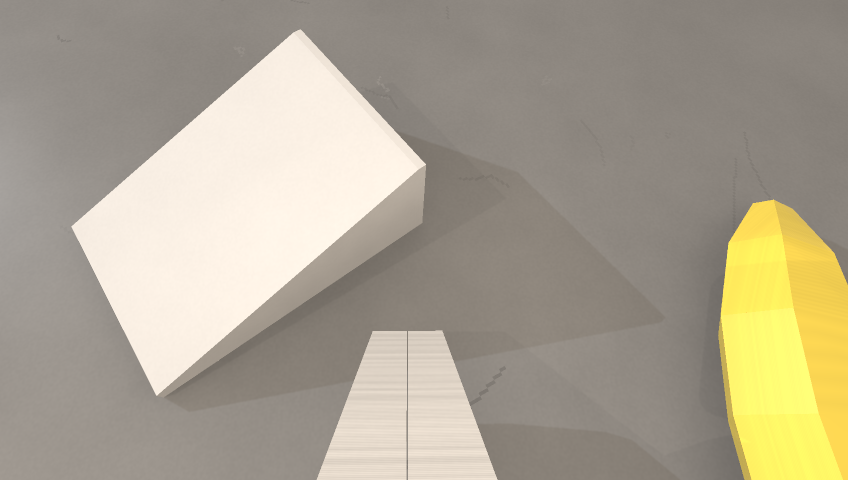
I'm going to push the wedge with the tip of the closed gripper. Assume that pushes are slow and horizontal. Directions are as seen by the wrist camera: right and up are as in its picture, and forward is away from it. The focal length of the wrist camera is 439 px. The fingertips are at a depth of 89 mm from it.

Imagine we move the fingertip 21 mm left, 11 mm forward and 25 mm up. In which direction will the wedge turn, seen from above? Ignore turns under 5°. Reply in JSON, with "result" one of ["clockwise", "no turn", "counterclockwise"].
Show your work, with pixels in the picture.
The push goes from (407, 357) to (315, 234).
In the picture, it goes mostly up.
The center of mass is at (277, 189). Projected to the push's height, it's at (273, 182).
The push's line passes through the center of mass.
Pushing up, through the center of mass, slides it with almost no turn.
Answer: {"result": "no turn"}

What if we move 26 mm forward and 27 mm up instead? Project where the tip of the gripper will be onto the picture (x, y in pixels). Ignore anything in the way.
(411, 228)

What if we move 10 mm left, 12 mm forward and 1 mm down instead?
(366, 348)

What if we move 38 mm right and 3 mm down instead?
(593, 371)

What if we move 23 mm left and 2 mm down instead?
(292, 367)
